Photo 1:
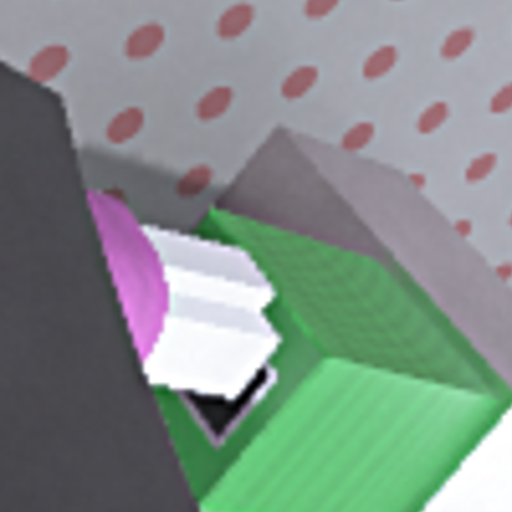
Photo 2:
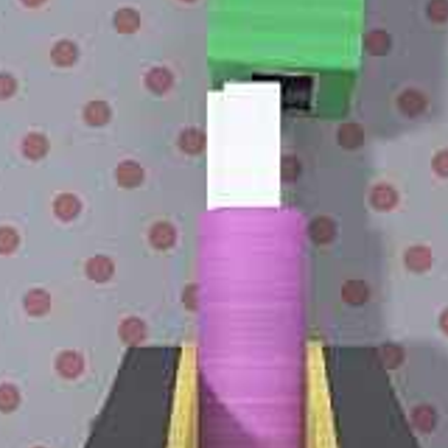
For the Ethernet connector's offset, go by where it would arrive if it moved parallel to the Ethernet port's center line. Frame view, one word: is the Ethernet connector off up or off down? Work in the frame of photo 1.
up
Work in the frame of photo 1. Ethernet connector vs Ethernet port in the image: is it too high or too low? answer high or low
high
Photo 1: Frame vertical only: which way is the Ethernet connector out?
Toward the top
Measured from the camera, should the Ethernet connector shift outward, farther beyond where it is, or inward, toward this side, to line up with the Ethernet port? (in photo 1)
Outward
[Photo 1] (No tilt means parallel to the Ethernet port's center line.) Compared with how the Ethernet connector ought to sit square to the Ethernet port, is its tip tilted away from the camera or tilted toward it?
Toward it
